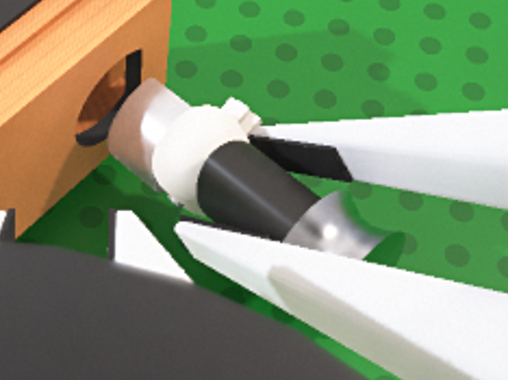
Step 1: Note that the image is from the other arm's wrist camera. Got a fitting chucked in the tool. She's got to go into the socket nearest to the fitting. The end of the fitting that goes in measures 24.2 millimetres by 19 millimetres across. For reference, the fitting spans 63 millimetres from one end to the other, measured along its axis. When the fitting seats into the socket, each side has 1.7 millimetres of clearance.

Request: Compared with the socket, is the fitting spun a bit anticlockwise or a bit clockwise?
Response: anticlockwise
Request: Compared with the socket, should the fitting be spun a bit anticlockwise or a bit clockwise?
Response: clockwise
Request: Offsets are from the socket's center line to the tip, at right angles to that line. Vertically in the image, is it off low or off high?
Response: High
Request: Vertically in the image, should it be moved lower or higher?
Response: Lower
